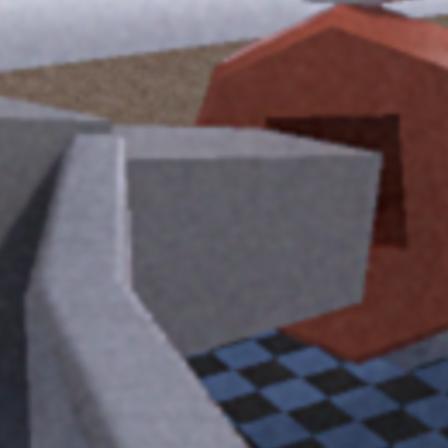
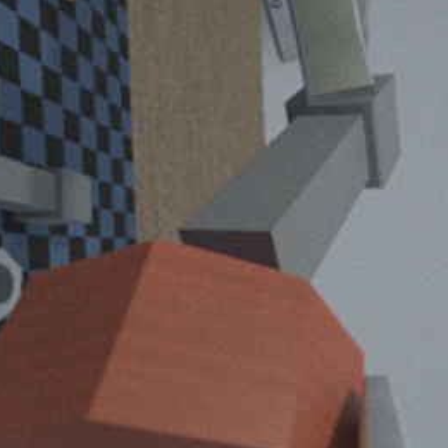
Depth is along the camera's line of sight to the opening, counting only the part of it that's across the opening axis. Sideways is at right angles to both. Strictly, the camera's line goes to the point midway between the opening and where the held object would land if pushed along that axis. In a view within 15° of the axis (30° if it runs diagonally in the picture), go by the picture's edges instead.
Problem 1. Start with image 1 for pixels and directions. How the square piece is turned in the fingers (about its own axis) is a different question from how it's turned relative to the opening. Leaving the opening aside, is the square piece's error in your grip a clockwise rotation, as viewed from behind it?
Yes
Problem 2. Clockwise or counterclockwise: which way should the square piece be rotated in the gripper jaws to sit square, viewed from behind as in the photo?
Counterclockwise
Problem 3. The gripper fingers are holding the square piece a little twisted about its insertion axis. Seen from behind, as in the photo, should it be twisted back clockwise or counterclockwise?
Counterclockwise
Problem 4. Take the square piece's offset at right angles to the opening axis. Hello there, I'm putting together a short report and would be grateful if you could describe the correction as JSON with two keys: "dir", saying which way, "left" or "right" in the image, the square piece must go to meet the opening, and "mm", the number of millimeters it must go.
{"dir": "right", "mm": 2}
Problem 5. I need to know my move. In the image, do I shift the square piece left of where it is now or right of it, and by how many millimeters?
Right of it, 2 mm
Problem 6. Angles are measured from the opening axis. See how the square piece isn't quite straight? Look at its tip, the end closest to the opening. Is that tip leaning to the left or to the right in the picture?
Right
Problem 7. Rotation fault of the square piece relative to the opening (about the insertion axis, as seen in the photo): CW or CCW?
CW
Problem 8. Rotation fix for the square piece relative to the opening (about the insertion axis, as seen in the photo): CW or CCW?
CCW
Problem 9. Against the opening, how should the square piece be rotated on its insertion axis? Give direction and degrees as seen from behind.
Anticlockwise 9.6°
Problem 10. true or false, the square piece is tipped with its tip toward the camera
false
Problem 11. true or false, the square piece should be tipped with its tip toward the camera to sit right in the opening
true
